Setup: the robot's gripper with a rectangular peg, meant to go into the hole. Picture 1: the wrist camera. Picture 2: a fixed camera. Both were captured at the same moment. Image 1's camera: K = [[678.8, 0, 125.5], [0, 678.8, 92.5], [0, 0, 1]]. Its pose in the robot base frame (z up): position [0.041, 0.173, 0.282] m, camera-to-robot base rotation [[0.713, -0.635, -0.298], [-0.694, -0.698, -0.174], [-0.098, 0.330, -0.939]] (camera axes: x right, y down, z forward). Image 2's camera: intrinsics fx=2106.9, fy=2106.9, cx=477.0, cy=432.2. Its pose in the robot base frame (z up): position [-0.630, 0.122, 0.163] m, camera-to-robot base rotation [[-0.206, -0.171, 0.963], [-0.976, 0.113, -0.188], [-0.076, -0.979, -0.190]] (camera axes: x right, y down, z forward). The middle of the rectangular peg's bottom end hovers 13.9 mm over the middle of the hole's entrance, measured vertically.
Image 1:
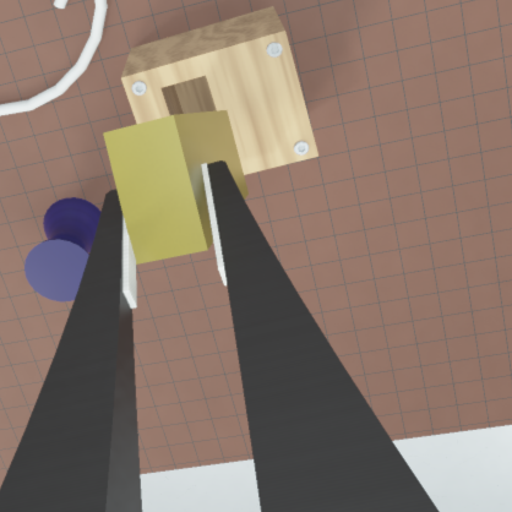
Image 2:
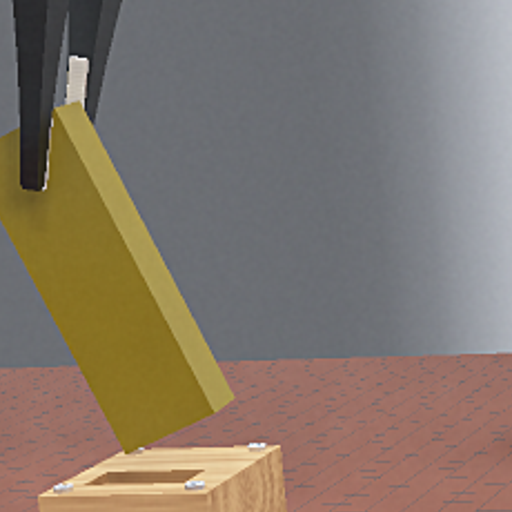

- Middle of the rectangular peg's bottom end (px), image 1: (214, 157)
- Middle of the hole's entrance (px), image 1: (195, 119)
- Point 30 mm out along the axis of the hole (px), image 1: (194, 151)
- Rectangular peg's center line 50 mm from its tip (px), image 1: (190, 170)
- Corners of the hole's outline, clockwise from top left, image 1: (160, 88), (205, 75), (228, 149), (184, 161)
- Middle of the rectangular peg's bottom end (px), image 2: (180, 426)
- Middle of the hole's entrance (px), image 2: (145, 477)
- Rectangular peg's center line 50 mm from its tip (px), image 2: (99, 272)
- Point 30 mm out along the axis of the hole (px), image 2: (134, 375)
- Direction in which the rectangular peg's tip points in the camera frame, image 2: [0.45, 0.88, 0.15]
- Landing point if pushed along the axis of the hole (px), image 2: (185, 473)
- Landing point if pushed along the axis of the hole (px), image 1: (213, 141)
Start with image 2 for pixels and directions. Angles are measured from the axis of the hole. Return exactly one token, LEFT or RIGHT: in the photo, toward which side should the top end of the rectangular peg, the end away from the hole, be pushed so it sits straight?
RIGHT
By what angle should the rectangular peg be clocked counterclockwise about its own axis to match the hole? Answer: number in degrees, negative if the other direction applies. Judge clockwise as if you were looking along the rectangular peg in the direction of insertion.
0
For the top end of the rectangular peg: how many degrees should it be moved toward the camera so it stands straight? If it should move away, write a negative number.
+5°
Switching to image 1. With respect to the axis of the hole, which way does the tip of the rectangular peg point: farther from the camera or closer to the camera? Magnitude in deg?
Farther, 20 degrees
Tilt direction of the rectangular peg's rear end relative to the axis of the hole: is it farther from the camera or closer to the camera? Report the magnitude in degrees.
Closer, 20 degrees
